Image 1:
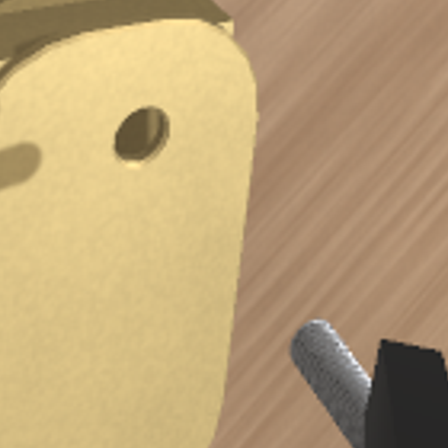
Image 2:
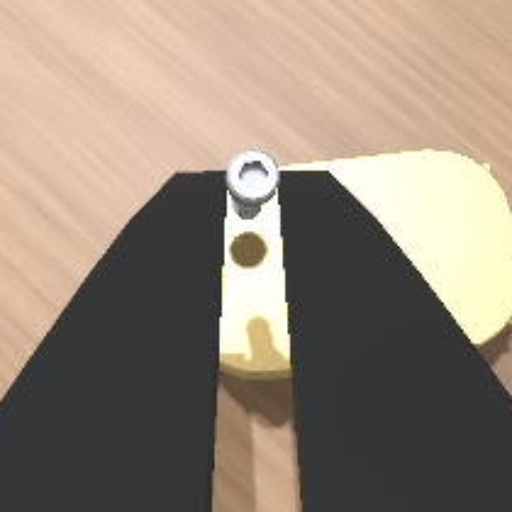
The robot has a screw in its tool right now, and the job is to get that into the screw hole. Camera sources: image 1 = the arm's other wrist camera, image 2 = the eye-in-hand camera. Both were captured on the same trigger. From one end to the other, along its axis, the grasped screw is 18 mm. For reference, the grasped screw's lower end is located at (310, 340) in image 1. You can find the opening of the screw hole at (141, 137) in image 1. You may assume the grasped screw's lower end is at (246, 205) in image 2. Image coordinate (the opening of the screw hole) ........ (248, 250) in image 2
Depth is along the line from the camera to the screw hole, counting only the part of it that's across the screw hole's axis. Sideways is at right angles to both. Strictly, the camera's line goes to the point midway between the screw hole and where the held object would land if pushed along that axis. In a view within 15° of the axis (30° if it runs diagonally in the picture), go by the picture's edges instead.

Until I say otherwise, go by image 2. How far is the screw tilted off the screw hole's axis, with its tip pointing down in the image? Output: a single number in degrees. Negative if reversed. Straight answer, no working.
-3

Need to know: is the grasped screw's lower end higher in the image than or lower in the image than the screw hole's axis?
Lower

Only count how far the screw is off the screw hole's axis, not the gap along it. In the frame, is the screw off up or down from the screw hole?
down

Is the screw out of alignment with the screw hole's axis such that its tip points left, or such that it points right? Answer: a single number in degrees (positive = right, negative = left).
-3

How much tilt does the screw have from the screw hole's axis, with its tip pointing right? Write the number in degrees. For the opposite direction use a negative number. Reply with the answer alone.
-3

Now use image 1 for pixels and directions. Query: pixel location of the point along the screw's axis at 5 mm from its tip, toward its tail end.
(339, 382)

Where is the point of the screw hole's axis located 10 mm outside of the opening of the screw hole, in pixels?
(188, 191)

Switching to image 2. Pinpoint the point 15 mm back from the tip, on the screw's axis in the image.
(252, 181)

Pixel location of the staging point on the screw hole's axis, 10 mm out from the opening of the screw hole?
(248, 236)

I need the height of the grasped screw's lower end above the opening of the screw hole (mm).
33 mm

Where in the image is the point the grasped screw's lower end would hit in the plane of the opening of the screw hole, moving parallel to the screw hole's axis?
(248, 255)

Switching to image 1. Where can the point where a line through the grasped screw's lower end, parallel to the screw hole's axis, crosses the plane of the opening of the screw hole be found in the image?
(134, 137)

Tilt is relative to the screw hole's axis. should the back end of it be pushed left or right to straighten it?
right

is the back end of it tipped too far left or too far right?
left
